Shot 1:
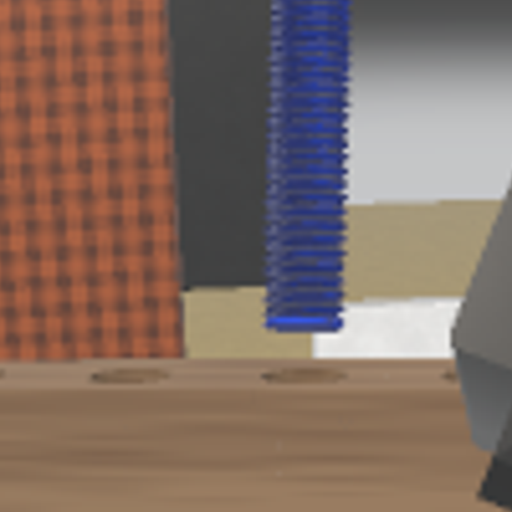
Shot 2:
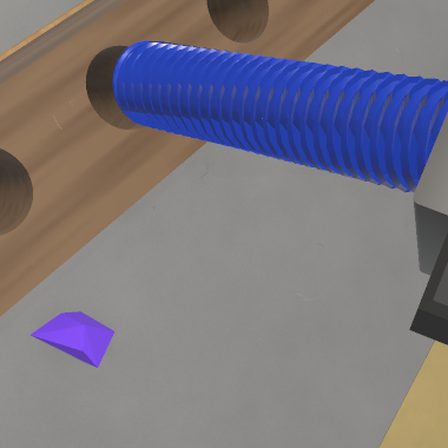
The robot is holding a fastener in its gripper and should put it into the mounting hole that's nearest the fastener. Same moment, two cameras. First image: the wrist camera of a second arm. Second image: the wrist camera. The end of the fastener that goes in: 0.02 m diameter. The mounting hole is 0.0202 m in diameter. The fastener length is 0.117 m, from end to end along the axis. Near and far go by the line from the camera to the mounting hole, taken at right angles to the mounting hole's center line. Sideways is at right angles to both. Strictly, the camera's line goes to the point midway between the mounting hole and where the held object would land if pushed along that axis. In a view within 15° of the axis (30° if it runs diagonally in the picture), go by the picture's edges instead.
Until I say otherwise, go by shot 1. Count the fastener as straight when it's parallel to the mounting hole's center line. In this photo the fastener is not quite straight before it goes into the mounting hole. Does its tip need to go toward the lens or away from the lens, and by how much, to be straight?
Away from the lens, 15°
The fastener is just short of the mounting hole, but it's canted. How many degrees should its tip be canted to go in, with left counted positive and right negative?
-2°
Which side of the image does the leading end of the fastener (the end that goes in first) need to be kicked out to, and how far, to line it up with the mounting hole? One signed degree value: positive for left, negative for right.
-2°
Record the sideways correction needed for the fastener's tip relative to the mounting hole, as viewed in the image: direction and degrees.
Right, 2°
